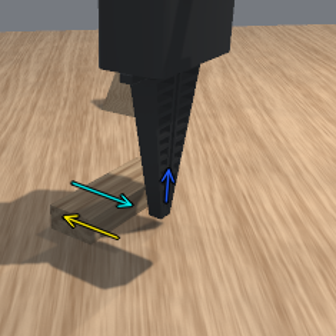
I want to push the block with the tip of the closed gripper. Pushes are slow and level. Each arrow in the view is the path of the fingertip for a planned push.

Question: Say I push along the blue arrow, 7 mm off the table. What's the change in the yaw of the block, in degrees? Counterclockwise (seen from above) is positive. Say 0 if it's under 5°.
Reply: 13
